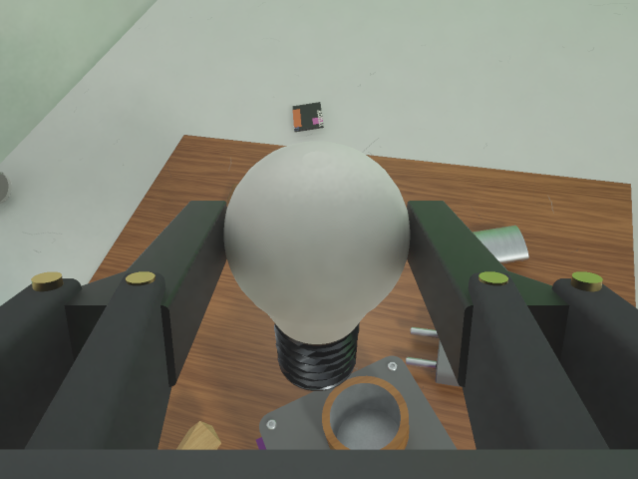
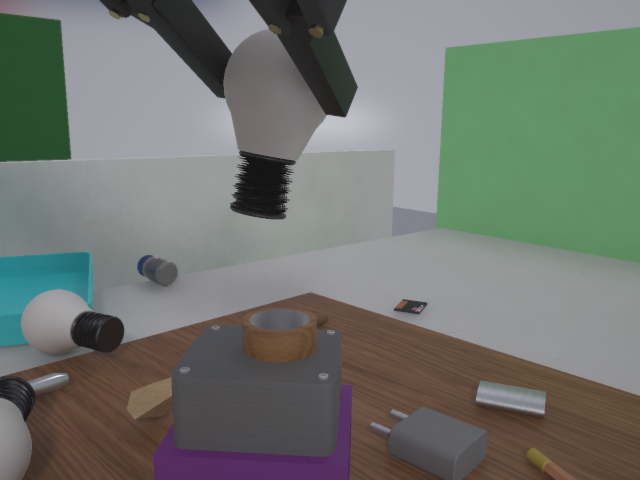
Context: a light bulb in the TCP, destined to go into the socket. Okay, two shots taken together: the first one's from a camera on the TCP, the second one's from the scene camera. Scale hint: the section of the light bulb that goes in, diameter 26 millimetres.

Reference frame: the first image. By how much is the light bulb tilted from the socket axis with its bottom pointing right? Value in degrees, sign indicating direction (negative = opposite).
-9

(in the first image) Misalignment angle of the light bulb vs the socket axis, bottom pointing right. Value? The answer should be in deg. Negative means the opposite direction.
-9

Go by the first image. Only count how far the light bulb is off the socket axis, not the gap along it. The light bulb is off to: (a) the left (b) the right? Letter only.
a

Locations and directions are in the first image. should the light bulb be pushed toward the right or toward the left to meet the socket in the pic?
toward the right

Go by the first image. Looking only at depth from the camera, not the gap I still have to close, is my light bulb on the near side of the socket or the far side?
It's on the far side.

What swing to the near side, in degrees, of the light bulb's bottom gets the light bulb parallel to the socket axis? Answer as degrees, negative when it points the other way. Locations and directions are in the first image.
-5
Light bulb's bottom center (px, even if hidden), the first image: [316, 358]
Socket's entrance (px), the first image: [364, 416]
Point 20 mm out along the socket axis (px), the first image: [361, 394]
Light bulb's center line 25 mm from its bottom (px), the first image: [316, 309]
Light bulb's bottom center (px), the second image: [258, 213]
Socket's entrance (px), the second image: [279, 319]
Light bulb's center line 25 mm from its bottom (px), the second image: [267, 157]
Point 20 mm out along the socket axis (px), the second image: [279, 275]
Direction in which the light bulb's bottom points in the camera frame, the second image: [-0.18, 0.97, 0.16]
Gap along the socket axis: 46.0 mm
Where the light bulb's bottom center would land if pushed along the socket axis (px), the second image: [259, 313]
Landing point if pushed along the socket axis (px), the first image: [332, 413]

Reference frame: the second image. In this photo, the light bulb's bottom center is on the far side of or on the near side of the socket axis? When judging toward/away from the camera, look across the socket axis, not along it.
Far side

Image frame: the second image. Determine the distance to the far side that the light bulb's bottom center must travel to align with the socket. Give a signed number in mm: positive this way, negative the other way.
-8.5

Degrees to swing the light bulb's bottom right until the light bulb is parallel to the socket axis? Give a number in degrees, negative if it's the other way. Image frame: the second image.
10
